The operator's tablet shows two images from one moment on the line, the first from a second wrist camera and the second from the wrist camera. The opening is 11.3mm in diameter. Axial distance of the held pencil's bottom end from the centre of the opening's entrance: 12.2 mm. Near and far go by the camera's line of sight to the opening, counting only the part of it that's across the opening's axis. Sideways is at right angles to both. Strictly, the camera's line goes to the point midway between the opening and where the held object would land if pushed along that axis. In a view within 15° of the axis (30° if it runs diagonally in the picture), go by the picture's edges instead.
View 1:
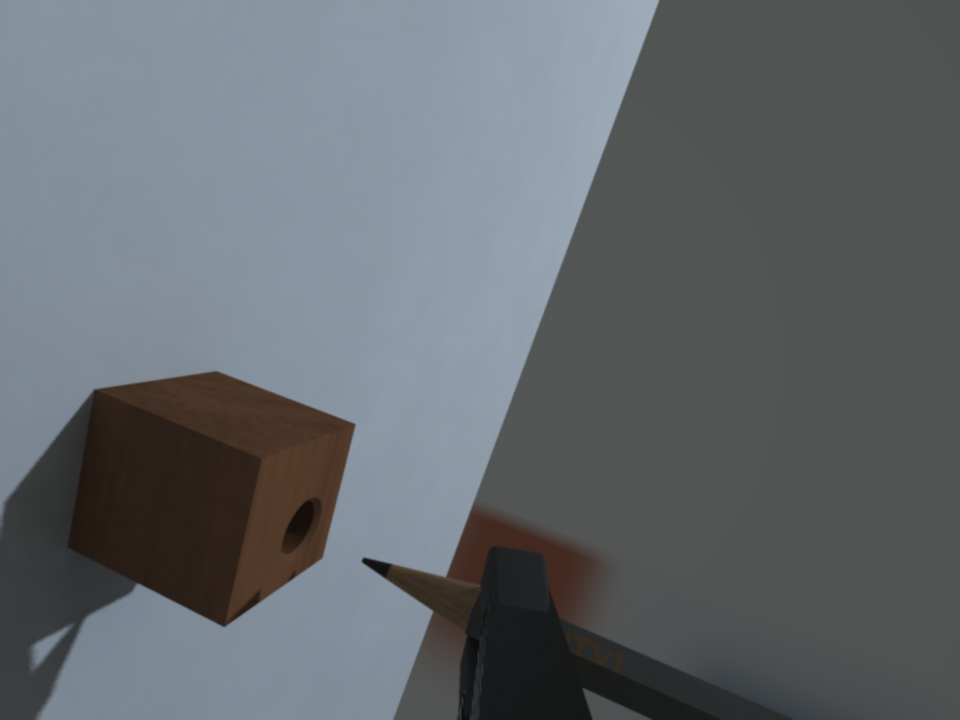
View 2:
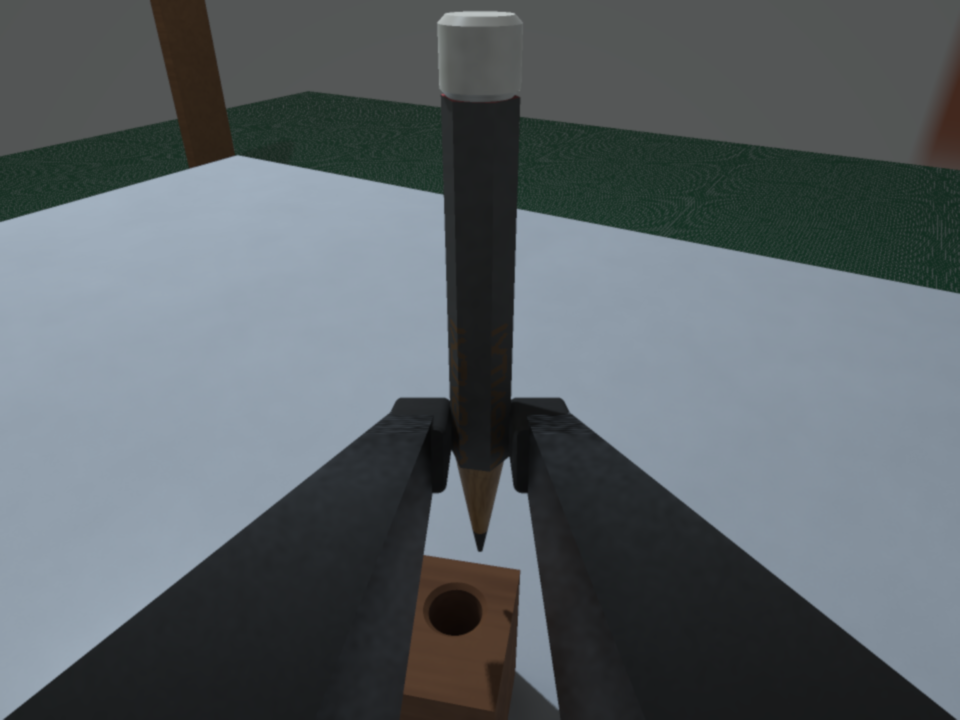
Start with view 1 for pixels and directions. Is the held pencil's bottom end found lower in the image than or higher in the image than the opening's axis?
lower
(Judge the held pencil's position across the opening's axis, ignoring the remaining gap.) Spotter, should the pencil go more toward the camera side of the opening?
Yes
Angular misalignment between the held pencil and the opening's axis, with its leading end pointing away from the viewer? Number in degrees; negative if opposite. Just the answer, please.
0
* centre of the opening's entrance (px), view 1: (302, 529)
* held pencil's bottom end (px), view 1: (363, 559)
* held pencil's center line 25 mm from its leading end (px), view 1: (473, 608)
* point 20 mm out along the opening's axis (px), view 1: (388, 567)
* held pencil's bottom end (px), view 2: (480, 550)
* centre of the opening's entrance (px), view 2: (455, 608)
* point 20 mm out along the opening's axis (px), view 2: (453, 541)
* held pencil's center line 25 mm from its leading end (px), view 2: (480, 455)
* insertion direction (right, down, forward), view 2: [0.00, 0.85, 0.53]
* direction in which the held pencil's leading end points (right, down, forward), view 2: [0.00, 0.85, 0.53]
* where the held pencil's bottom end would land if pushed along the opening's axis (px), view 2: (480, 589)
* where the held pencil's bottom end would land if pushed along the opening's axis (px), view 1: (313, 537)
